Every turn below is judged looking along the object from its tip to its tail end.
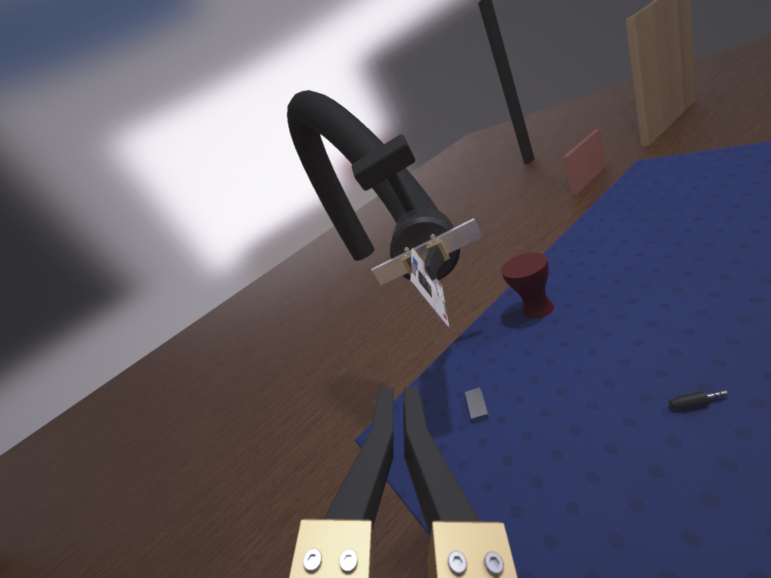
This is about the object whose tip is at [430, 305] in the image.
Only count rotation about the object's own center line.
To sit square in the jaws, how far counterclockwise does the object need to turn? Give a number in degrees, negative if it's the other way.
-9
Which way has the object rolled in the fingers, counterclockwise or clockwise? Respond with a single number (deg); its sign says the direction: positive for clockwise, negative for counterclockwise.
-9
